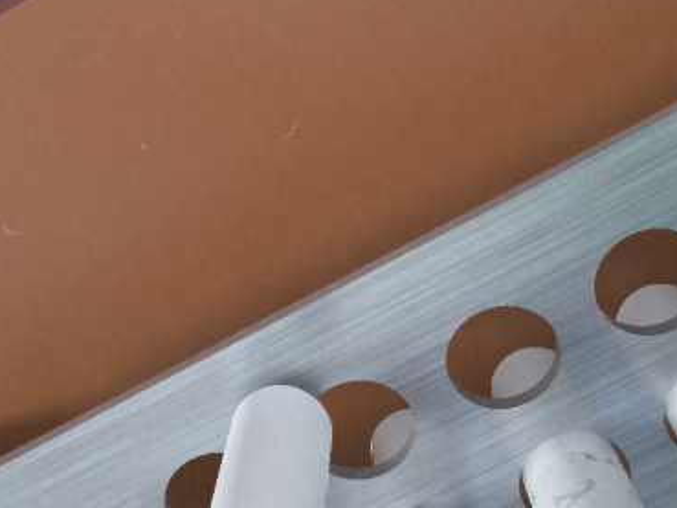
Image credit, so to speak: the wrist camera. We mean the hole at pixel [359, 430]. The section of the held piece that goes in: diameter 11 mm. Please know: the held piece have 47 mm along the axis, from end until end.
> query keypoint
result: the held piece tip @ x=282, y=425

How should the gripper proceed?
Swing the held piece's rear end 6° right, pivoting on its leading end. Move the held piece 8.4 mm right and 2.0 mm away from the camera. Then push it straight in.
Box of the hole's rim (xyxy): [302, 380, 415, 479]
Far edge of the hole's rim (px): x=362, y=479
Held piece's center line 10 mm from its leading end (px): x=273, y=482
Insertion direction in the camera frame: [-0.01, -0.26, 0.96]
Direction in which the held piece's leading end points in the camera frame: [0.10, -0.26, 0.96]
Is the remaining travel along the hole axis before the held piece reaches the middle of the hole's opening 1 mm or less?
Yes
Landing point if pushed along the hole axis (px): x=282, y=421
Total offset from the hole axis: 8.6 mm
